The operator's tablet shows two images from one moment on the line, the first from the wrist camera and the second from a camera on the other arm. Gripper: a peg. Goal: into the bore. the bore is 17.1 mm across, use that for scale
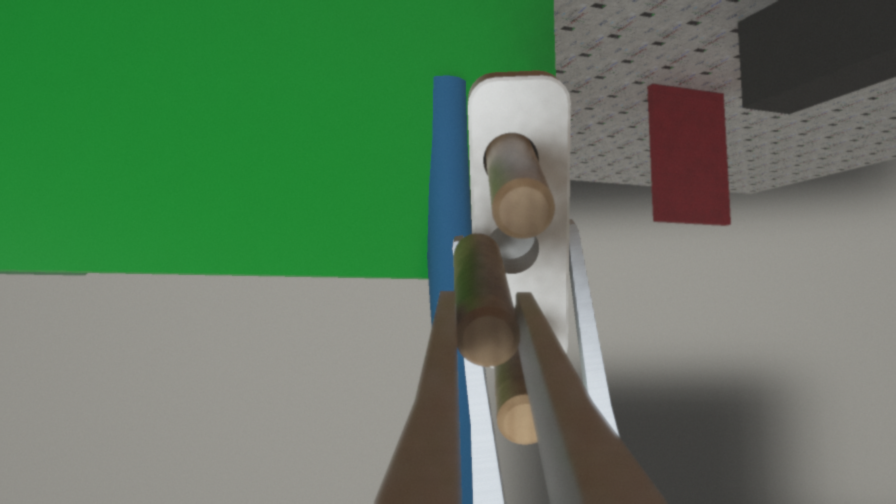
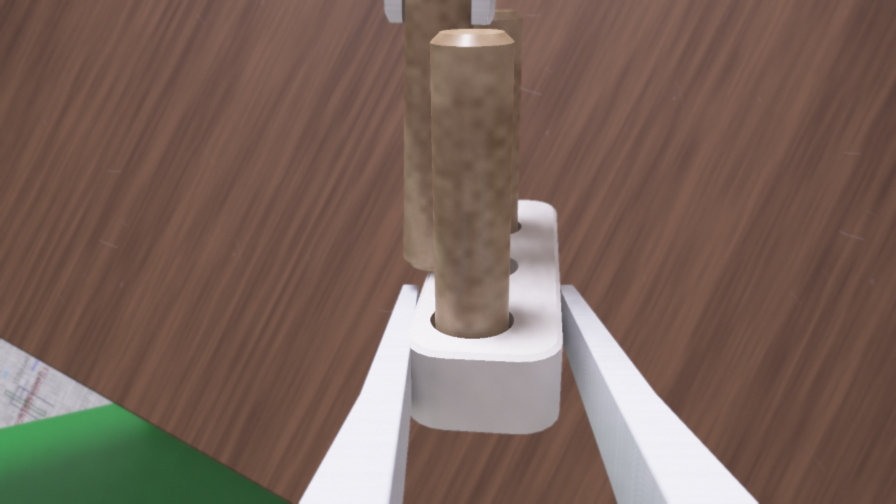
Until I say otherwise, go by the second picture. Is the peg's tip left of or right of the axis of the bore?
left
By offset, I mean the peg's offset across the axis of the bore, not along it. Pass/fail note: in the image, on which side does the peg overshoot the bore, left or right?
Left
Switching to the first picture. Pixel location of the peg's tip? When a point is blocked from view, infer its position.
x=476, y=254
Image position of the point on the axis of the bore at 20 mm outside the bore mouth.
x=516, y=271
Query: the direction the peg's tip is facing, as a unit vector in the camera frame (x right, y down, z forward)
[0.00, -0.27, 0.96]
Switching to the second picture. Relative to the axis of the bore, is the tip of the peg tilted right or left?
left
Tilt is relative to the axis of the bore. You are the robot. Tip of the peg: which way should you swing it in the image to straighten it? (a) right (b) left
a
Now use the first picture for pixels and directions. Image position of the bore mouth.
x=512, y=249
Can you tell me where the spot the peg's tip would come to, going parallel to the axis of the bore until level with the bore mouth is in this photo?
x=476, y=253
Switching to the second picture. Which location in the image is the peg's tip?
x=434, y=263
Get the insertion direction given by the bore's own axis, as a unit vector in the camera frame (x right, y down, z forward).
[0.01, 0.93, 0.36]
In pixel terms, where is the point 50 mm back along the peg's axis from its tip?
x=438, y=45
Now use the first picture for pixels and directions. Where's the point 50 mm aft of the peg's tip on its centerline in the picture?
x=484, y=308
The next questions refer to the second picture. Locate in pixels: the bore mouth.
x=482, y=265
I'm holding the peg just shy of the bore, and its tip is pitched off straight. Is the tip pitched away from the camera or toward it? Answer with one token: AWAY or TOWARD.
TOWARD
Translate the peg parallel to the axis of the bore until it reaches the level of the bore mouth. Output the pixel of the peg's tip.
x=435, y=265
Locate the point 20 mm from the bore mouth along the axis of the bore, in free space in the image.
x=483, y=184
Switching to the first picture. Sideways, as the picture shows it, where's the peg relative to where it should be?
Too far left
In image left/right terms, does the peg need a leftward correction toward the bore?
No
